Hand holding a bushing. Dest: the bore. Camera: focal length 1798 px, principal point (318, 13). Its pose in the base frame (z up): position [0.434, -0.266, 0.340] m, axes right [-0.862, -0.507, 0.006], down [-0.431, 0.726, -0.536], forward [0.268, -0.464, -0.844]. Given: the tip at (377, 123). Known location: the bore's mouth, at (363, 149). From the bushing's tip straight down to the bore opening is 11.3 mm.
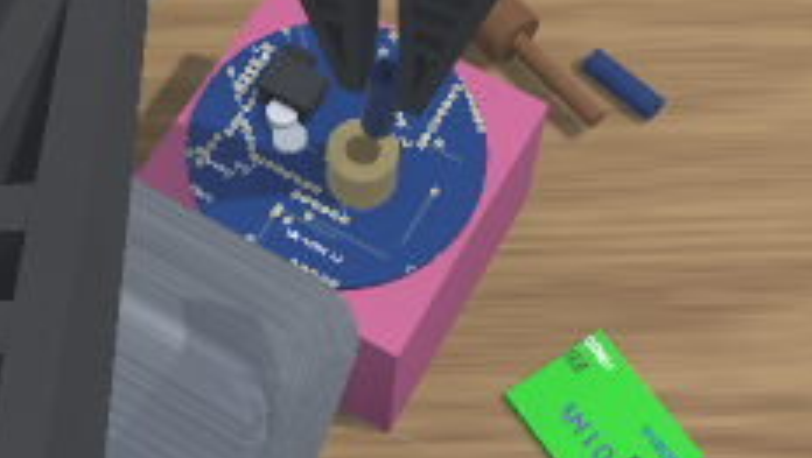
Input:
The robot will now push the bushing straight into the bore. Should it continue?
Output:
No. Swing the bushing's top 2.9° to the left and 2.5° away from the viewer, pivoting on its tip. Move the bushing 2.3 mm to the left and 0.7 mm away from the viewer. Then guide it straight in.
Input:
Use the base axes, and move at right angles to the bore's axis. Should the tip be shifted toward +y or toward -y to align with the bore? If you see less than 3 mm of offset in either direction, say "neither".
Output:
neither
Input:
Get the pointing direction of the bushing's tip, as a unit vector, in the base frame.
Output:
[0.06, -0.02, -1.00]
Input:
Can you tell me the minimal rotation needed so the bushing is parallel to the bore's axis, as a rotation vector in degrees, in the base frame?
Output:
[1, 4, 0]
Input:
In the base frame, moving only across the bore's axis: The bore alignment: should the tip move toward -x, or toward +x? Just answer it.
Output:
+x
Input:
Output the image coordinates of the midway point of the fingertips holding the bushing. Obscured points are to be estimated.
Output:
(385, 88)
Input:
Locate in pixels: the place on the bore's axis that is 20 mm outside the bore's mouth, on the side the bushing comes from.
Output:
(366, 94)
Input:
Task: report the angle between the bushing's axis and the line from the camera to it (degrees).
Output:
26.7°
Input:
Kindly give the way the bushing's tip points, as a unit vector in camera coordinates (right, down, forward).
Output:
[-0.05, 0.49, 0.87]
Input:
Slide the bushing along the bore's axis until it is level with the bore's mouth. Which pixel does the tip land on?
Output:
(375, 153)
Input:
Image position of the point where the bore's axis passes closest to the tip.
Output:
(364, 119)
